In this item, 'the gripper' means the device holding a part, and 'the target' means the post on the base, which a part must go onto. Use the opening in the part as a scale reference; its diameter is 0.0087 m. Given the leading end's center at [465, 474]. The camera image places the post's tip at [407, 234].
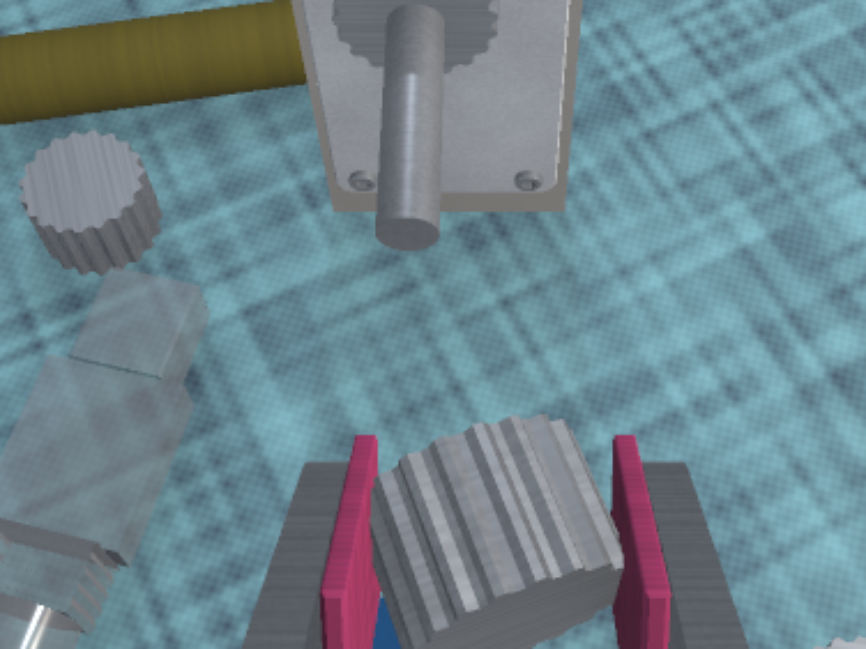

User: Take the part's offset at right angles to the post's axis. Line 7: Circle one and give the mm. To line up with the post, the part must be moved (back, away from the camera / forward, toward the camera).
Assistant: Back, away from the camera, 18 mm
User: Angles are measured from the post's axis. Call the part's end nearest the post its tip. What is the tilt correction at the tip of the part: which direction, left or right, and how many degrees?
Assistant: Right, 21°
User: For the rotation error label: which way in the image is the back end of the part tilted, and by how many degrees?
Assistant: Right, 21°
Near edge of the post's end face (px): [407, 217]
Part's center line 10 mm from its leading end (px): [500, 562]
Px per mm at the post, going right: 7.7
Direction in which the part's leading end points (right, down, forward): [-0.36, -0.81, 0.47]
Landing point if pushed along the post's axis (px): [469, 156]
